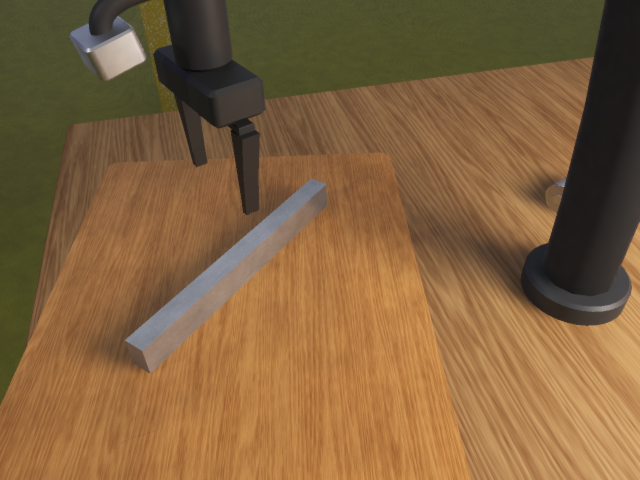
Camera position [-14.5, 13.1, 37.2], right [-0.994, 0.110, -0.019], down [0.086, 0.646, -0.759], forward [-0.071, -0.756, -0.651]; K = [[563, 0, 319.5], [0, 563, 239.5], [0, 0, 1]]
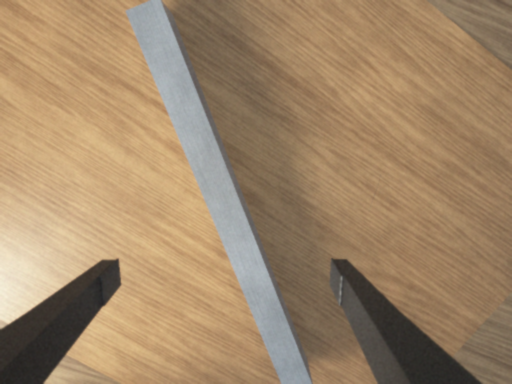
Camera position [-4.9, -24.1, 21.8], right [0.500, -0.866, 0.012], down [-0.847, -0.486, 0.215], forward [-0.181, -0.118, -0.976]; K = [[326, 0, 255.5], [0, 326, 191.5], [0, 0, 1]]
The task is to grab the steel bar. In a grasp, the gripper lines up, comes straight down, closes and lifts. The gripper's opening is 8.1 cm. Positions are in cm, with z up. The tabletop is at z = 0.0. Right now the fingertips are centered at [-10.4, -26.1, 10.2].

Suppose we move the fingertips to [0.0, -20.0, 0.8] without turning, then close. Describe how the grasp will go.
A finger hits the steel bar on the way in.

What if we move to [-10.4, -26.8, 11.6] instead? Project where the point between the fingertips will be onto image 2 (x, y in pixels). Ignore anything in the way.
[241, 300]

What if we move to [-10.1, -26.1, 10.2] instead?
[228, 266]

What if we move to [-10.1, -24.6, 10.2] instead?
[195, 248]

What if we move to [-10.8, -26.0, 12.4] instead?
[212, 314]

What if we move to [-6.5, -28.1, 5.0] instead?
[302, 186]

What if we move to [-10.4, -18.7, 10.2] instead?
[45, 177]

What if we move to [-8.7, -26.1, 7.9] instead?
[248, 219]

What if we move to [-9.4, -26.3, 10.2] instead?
[242, 253]
